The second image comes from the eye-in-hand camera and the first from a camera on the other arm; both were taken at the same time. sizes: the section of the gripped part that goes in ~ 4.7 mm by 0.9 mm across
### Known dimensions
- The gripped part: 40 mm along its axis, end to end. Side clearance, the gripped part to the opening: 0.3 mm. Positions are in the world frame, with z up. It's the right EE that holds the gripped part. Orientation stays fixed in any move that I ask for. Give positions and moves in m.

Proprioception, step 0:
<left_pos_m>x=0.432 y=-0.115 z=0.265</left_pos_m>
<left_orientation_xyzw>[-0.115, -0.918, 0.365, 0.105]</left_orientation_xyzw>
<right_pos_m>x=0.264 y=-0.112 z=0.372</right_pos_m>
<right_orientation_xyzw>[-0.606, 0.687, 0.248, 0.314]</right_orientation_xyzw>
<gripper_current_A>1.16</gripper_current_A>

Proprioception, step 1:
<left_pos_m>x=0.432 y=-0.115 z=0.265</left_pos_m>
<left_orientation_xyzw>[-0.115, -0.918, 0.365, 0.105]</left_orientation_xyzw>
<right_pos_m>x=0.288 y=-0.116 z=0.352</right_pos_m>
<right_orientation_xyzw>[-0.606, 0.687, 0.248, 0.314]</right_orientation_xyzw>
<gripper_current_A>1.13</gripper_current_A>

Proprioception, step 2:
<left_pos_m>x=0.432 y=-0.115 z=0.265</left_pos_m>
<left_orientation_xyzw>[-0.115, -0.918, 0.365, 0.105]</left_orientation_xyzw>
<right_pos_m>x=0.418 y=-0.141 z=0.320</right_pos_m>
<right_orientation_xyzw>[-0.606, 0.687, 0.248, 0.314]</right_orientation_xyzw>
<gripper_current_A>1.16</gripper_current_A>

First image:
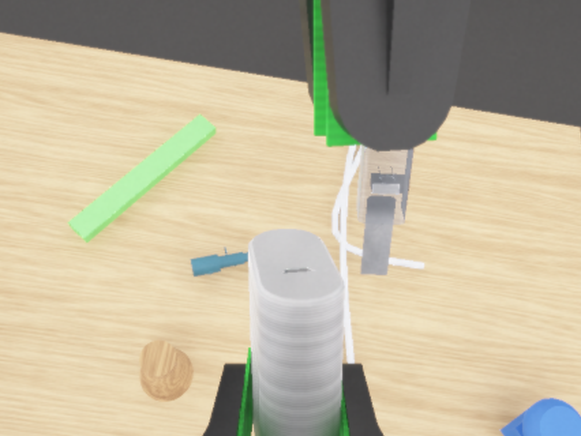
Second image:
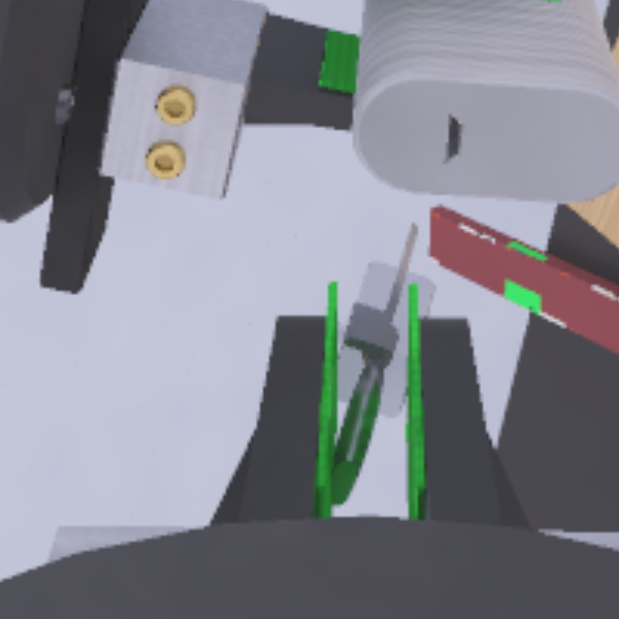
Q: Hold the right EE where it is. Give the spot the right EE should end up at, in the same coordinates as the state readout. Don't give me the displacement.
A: x=0.418 y=-0.141 z=0.320
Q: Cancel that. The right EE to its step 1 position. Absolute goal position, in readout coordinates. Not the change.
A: x=0.288 y=-0.116 z=0.352
